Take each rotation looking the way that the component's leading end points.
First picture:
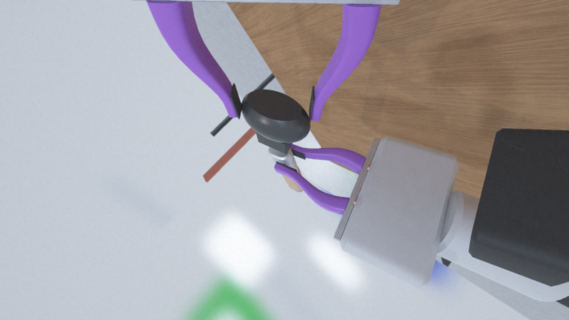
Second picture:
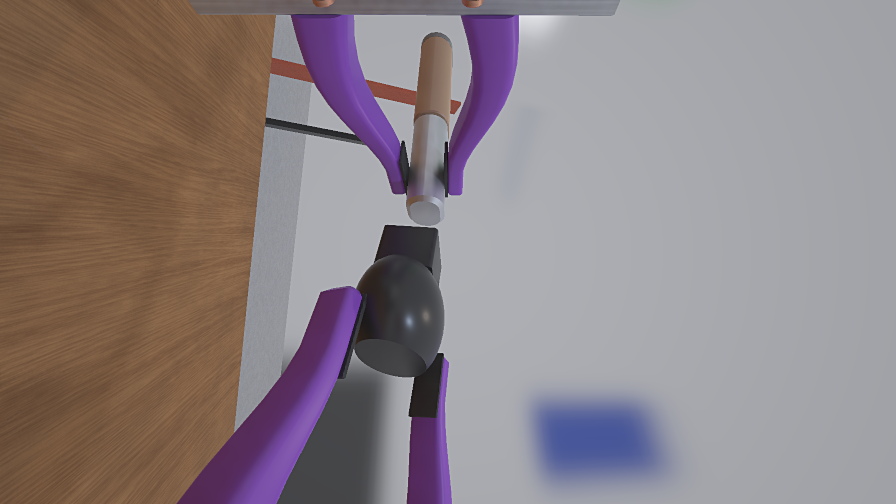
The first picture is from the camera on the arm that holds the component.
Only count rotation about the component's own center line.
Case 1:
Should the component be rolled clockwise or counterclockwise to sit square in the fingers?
counterclockwise
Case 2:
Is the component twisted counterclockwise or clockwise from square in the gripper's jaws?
clockwise
